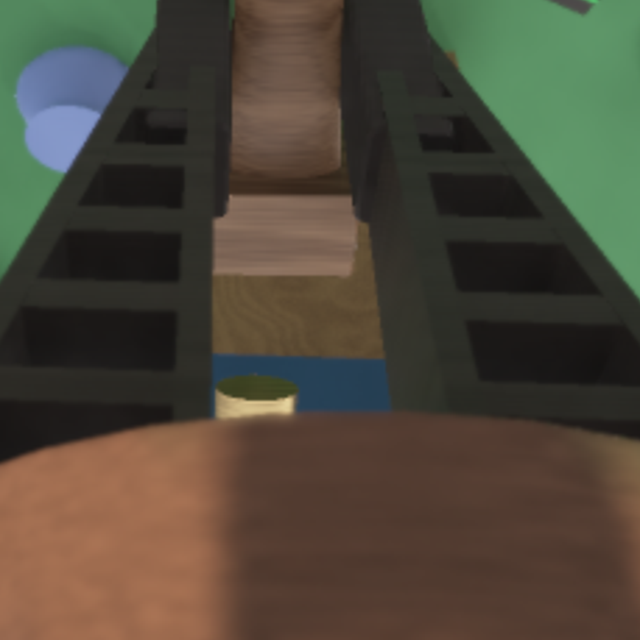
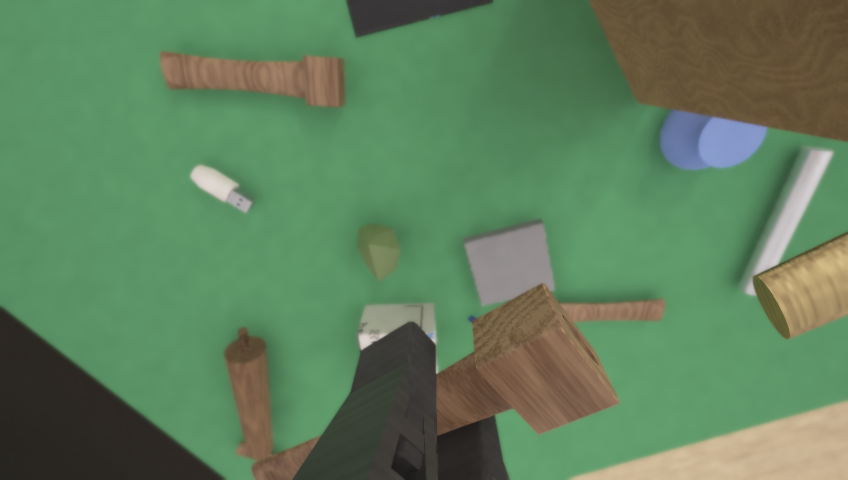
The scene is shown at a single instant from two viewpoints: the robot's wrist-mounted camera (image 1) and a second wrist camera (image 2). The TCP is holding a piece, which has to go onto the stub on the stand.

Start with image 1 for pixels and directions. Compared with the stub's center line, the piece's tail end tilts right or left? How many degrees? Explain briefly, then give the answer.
Leading end at [276, 242]
30 mm back along its center line: [284, 84]
If it were straight, that would be at [288, 90]
The difference has a component of 4.8 px left
At about 7.67 px/mm, that's 4.8 / 7.67 = 0.6 mm
Its tail end leans asin(0.6 / 30) = 1° that way, so its leading end points right
Answer: 1° left

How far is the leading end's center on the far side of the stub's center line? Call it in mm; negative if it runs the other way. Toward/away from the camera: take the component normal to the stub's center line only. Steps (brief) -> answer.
Image 1: leading end at [276, 242], stub at [257, 387]
Image 2: leading end at [580, 340], stub at [771, 308]
Let g be the gap along the axis, d the offset away from image 1's camera, and s the offset to the right in image 1
s ≈ 1.2 mm
In image 1 it looks 20.7 mm out along the axis: 0.54 g + 0.84 d - 0.01 s = 20.7
In image 2 it looks 25.4 mm out along the axis: 0.96 g + 0.15 d - 0.23 s = 25.4
Solving: g = 25.4 mm, d = 8.3 mm
Answer: 8.3

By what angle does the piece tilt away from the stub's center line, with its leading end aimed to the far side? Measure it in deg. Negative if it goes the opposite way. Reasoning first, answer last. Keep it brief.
If it were straight, the piece would be seen about 41° from end-on
It's seen about 43° from end-on
Its tail end leans 43 - 41 = 2° to the far side, so its leading end points to the near side
Answer: -2

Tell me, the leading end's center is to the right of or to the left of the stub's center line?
right

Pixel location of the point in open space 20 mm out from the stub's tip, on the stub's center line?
[262, 309]

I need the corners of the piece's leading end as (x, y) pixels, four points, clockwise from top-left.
[204, 210], [344, 211], [353, 277], [202, 275]

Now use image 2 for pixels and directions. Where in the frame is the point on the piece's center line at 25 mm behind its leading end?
[467, 393]

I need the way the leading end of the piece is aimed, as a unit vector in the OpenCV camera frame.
[0.78, -0.53, -0.33]

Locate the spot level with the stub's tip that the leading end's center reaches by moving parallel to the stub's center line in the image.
[725, 269]

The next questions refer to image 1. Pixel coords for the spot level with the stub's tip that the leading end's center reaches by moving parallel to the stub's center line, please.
[267, 344]

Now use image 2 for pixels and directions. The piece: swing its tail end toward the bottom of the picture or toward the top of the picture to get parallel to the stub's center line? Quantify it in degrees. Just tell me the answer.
1° down
